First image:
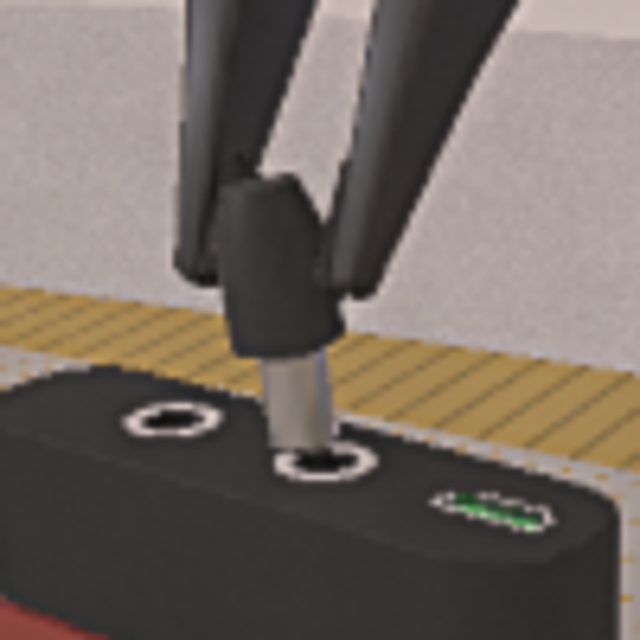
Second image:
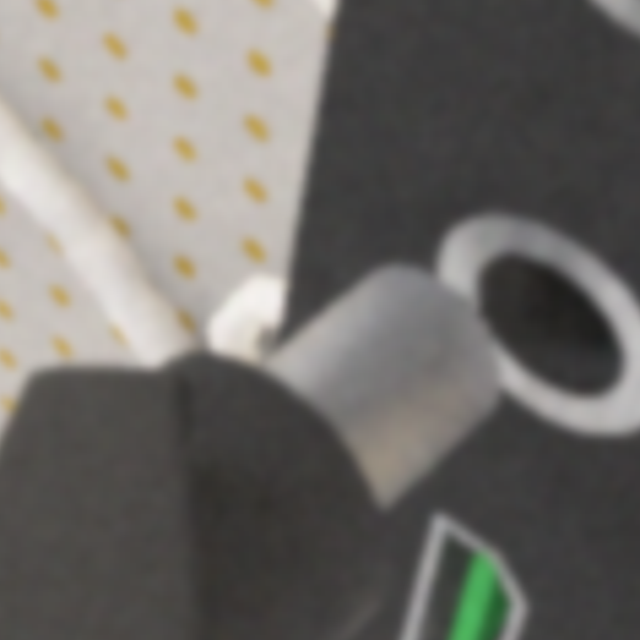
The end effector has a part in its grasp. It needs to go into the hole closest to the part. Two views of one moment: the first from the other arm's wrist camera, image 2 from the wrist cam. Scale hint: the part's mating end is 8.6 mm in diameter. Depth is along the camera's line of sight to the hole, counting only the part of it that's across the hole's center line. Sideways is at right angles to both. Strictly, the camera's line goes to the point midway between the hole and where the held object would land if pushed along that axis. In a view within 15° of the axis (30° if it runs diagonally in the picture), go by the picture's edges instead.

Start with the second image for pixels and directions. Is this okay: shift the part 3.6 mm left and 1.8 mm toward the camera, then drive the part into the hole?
No. That move goes the wrong way. Tilt the part's back end 4° right and 7° away from the camera, pivoting on its tip. Move the part 3.6 mm right and 1.8 mm toward the camera. Then push it straight in.
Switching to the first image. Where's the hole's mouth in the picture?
(325, 461)
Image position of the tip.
(307, 447)
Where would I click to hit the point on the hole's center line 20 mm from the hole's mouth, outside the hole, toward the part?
(318, 312)
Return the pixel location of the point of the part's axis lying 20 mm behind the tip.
(280, 295)
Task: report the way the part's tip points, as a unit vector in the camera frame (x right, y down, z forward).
[0.15, 0.90, 0.42]
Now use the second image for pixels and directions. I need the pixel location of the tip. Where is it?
(443, 332)
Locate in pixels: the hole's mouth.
(549, 325)
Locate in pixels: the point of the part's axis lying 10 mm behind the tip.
(315, 443)
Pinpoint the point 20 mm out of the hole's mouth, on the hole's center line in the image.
(298, 607)
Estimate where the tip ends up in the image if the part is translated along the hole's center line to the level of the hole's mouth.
(481, 290)
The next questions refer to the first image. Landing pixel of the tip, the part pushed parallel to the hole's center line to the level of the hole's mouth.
(308, 472)
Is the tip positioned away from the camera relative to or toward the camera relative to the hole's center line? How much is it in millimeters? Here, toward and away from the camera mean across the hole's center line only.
3.4 mm toward
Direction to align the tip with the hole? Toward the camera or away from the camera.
Away
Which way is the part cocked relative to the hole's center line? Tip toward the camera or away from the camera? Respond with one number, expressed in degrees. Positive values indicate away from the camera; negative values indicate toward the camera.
-3
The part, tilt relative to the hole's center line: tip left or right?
Right
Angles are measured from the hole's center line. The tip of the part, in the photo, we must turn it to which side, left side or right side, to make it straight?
left
